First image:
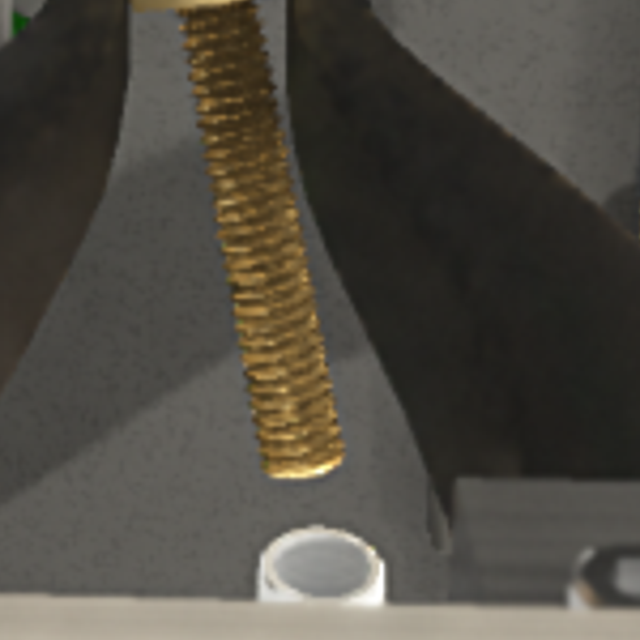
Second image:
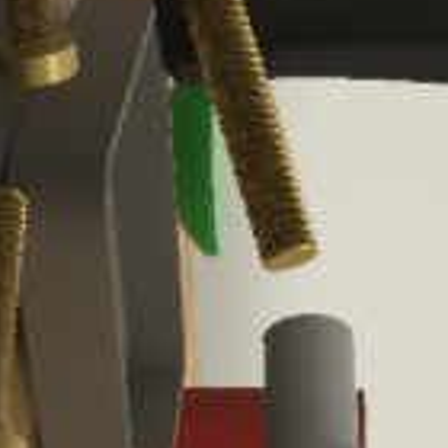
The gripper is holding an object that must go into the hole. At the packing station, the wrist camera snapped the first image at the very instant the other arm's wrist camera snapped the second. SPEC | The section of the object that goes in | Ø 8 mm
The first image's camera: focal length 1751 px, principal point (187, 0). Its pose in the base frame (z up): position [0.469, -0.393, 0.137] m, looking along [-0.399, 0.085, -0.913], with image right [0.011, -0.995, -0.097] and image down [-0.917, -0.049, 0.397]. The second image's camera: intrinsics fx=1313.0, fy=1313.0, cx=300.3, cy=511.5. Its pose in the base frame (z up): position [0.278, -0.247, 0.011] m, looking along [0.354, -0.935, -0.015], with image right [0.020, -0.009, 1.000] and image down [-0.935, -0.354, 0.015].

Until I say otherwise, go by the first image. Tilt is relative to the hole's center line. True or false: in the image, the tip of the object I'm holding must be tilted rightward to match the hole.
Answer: False
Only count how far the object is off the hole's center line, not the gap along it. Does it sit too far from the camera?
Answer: Yes.
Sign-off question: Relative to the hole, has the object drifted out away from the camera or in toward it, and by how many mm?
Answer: Out away from the camera, 1.8 mm
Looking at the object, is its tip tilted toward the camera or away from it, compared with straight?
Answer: toward
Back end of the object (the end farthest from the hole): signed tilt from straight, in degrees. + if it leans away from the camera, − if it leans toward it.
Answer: 15°
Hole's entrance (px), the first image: (321, 564)
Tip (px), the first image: (303, 463)
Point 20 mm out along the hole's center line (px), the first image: (331, 378)
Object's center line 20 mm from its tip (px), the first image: (263, 250)
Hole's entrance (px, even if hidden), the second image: (308, 334)
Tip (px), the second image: (291, 259)
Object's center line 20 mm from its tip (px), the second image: (247, 116)
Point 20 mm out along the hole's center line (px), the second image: (304, 199)
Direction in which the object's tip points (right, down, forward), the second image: [0.28, 0.95, -0.12]
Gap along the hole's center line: 9.6 mm
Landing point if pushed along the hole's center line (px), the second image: (293, 326)
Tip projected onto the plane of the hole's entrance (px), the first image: (299, 549)
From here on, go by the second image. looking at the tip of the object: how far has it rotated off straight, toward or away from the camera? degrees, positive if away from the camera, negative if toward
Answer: +14°
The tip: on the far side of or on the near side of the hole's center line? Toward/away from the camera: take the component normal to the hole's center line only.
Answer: Near side
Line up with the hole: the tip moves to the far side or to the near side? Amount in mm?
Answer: 2.1 mm to the far side
